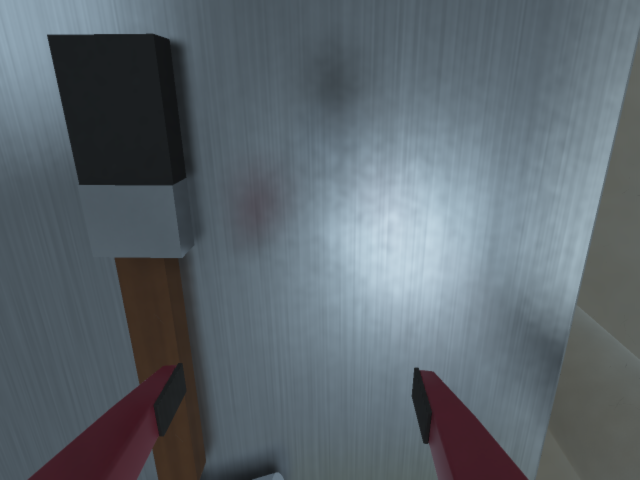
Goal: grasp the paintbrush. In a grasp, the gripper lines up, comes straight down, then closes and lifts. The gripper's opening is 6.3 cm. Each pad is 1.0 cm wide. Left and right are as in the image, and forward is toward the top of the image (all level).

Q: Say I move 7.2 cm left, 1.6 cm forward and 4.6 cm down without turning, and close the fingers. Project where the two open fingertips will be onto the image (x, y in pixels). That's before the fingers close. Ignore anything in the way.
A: (38, 256) and (201, 258)

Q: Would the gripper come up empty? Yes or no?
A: No
